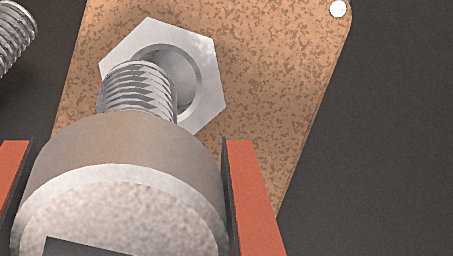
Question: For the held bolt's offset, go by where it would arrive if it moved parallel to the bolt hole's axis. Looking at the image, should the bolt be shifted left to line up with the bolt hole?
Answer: No
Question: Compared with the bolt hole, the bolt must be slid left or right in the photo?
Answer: Right
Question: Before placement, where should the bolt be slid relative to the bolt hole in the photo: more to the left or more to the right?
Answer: It should be slid more to the right.
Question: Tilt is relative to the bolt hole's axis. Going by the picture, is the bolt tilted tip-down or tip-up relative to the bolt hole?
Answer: tip-up
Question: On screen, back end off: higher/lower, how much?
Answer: Lower, 19°
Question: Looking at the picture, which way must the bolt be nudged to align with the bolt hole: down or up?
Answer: Down
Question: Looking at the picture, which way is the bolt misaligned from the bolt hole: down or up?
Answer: Up
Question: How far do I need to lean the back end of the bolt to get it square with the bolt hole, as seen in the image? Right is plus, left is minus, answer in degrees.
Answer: -8°
